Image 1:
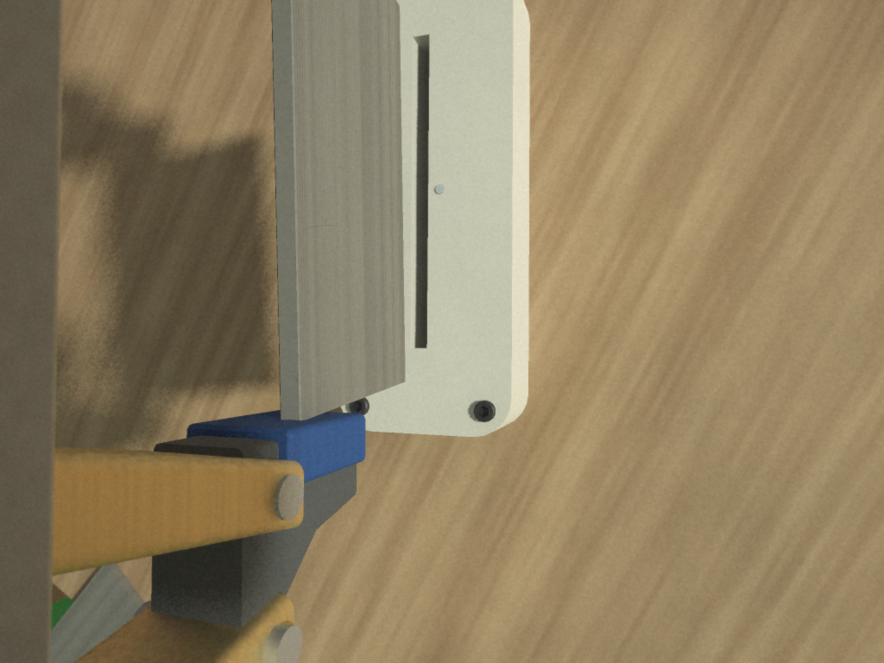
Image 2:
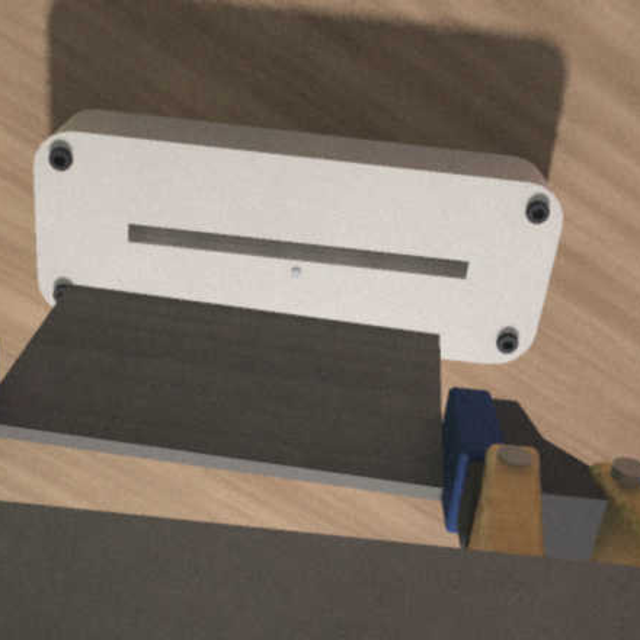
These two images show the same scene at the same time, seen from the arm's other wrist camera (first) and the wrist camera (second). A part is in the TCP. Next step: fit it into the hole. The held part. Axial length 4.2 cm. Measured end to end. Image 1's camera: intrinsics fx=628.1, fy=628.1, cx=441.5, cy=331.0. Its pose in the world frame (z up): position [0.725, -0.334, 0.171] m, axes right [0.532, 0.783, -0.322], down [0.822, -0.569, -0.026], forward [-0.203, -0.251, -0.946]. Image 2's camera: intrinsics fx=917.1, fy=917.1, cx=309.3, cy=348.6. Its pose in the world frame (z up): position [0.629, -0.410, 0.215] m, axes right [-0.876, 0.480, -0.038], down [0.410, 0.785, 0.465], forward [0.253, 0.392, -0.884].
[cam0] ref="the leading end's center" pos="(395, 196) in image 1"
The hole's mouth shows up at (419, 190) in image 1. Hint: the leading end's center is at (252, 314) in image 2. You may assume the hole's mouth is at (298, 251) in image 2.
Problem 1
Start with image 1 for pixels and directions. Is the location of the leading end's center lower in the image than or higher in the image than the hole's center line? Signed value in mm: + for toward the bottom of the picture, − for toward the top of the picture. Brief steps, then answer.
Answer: Leading end at (395, 196), hole at (419, 190)
Gap along the axis ≈ 22.6 mm
Pushed straight in, it lands at (436, 220)
Its miss has a component of 30.8 px toward the bottom of the picture
Scale that way ≈ 4.61 px/mm
Offset = 30.8 / 4.61 = 6.7 mm
So: +6.7
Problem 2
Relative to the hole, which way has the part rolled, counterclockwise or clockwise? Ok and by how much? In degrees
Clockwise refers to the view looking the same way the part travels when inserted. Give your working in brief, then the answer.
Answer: Across its leading end, its midline runs from (392, 8) to (398, 380)
Matched to the hole, that would run from (393, 8) to (397, 380)
So it's rolled about 0°
So: 0 degrees
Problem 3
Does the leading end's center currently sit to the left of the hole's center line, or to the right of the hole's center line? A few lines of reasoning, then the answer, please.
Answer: Leading end at (395, 196), hole at (419, 190)
Gap along the axis ≈ 22.6 mm
Pushed straight in, it lands at (436, 220)
Its miss has a component of 17.1 px right
Scale that way ≈ 4.37 px/mm
Offset = 17.1 / 4.37 = 3.9 mm
So: right
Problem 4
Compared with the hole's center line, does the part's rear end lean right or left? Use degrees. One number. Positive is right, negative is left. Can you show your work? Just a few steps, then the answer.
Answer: Leading end at (395, 196)
30 mm back along its center line: (325, 157)
If it were straight, that would be at (308, 145)
The difference has a component of 16.6 px right
At about 6.6 px/mm, that's 16.6 / 6.6 = 2.5 mm
Its rear end leans asin(2.5 / 30) = 5° that way, so its leading end points left
So: +5
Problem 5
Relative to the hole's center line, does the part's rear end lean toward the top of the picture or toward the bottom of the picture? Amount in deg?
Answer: down, 4 degrees
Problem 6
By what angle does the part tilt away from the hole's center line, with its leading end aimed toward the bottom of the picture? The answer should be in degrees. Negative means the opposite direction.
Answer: -4
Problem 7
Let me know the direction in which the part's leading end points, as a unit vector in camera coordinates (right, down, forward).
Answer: [0.24, -0.04, 0.97]
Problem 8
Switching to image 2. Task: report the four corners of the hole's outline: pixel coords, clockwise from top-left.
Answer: (127, 223), (469, 261), (465, 279), (127, 241)
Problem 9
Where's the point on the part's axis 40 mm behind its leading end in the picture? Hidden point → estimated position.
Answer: (208, 454)
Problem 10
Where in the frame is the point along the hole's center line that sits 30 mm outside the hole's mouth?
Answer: (289, 317)
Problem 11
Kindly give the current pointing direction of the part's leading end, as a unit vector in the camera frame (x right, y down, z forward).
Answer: [0.11, -0.53, 0.84]
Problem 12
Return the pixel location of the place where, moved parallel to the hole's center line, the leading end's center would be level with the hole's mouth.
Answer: (263, 266)
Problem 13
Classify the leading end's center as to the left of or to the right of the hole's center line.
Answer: left
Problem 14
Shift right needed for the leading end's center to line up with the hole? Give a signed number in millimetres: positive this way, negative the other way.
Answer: +6.3
